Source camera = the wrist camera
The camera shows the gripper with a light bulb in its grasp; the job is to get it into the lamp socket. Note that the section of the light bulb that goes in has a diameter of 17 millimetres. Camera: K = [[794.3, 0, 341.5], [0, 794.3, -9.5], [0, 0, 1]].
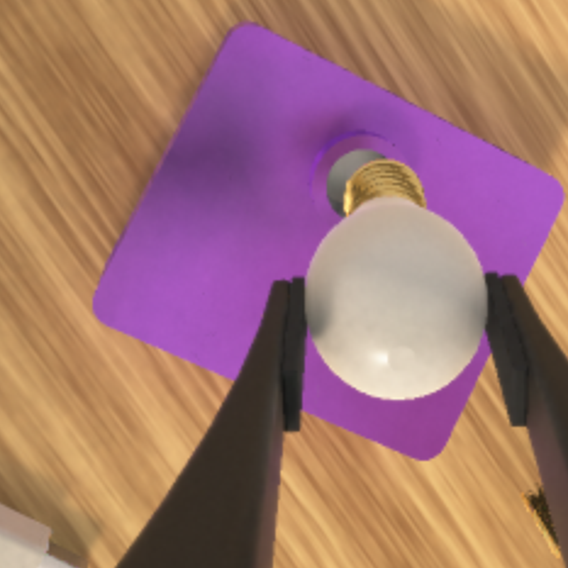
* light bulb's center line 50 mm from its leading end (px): (401,353)
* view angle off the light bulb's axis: 28.1°

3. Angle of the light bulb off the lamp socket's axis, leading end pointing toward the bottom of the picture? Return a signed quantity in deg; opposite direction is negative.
-12.8
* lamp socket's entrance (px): (362,186)
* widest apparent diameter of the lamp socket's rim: 75 px
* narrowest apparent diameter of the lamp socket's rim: 71 px
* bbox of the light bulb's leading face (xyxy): [348, 160, 420, 225]
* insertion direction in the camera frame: [-0.16, -0.01, 0.99]
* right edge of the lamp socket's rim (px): (398,184)
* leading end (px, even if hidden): (384,193)

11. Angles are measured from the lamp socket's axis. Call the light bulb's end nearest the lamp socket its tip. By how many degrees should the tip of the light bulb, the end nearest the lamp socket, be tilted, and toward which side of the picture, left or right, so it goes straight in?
9.3° to the left
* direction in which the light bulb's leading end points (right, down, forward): [0.00, -0.24, 0.97]

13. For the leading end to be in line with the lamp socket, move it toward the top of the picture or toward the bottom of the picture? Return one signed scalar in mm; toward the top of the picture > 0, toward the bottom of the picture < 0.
-4.0

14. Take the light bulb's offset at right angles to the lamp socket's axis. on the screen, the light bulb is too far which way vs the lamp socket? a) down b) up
b
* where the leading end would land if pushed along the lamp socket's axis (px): (364,169)
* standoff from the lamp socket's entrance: 21.7 mm
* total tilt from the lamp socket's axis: 15.9°
